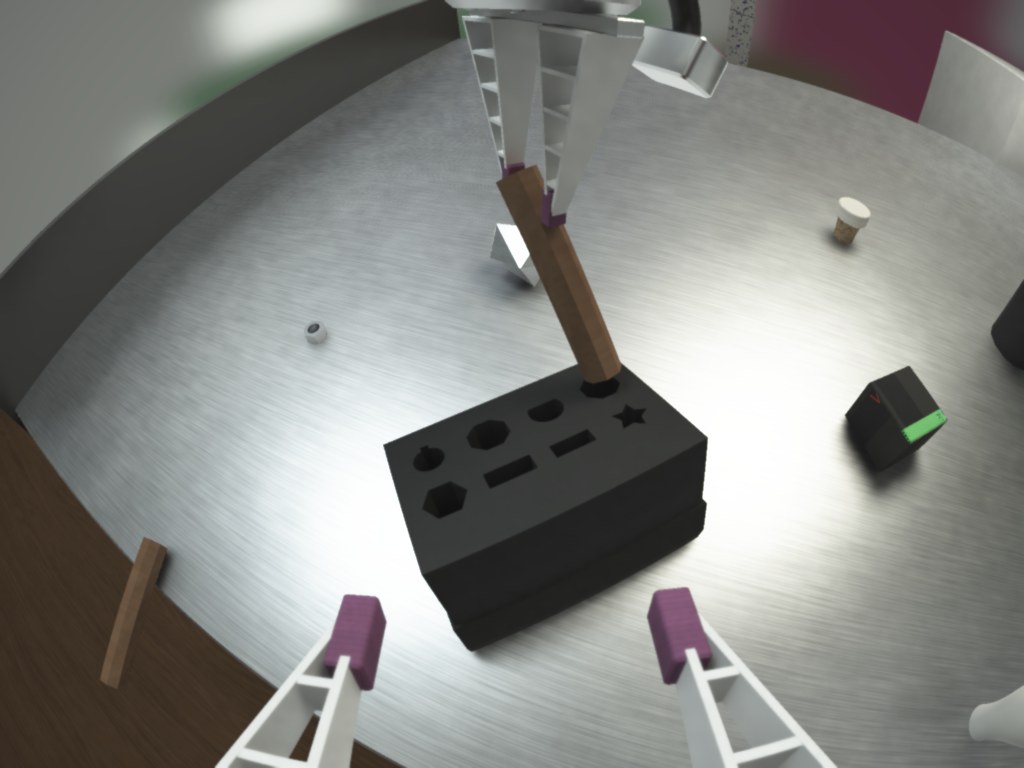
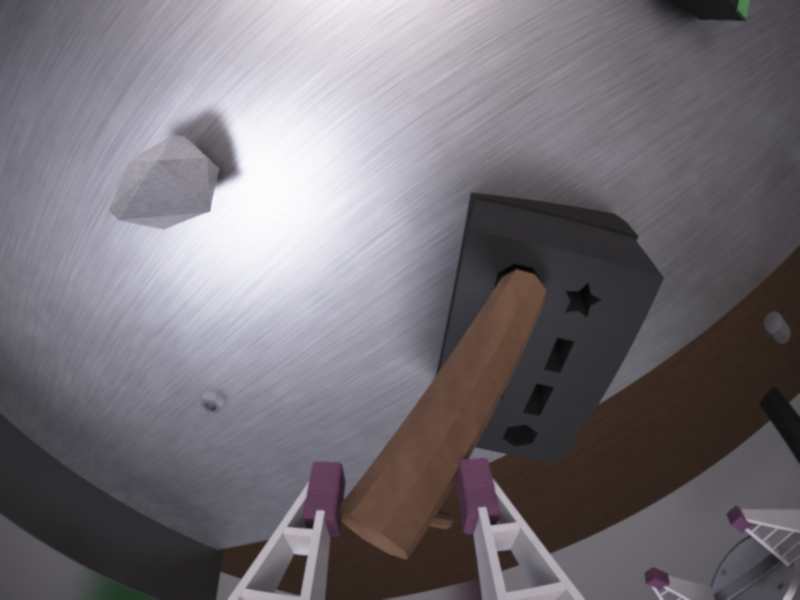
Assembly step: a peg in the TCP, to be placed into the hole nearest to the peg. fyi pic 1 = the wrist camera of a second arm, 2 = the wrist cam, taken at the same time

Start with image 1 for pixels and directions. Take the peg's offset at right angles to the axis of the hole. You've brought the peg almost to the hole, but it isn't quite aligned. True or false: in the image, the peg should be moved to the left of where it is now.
True

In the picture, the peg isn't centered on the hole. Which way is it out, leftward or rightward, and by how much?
Rightward, 2.5 mm

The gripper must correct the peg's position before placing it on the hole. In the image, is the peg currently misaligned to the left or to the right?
To the right

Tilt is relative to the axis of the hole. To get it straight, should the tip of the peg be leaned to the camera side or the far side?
Lean it 11° to the far side.

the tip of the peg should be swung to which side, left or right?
left
